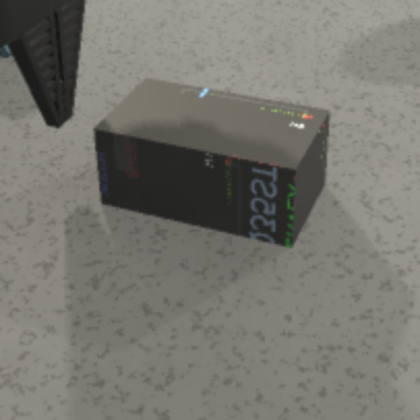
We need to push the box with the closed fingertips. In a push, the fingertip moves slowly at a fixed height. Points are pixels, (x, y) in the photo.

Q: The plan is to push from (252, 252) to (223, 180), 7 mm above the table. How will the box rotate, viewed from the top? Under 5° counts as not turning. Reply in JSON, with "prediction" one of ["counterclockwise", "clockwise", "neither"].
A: {"prediction": "counterclockwise"}
